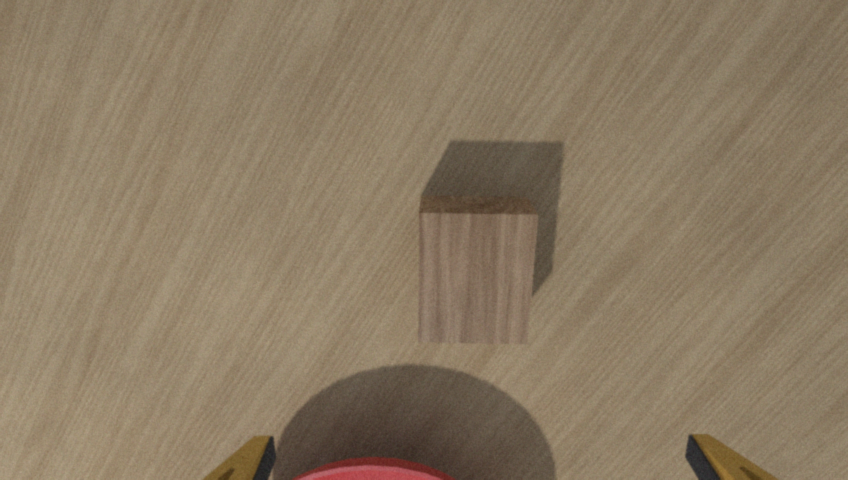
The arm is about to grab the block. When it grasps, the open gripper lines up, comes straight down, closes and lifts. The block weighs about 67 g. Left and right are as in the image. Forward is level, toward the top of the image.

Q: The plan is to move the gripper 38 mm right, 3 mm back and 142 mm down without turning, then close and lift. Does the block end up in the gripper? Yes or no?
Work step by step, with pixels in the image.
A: Open fingertips: (428, 260) and (640, 257)
Their height above the table: 11 mm
Way in: a finger hits the block at (427, 268).
Answer: No

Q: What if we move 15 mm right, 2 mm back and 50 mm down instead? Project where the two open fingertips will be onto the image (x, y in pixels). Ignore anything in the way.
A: (358, 354) and (666, 351)

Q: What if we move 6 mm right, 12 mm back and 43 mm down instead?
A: (330, 388) and (642, 386)

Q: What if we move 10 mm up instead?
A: (264, 473) and (703, 472)

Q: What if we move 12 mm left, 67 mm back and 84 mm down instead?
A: (313, 440) and (551, 439)

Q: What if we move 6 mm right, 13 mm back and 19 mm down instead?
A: (315, 437) and (669, 436)

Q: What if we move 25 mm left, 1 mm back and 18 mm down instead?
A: (208, 405) and (572, 403)

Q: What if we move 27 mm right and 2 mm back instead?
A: (379, 455) and (791, 453)
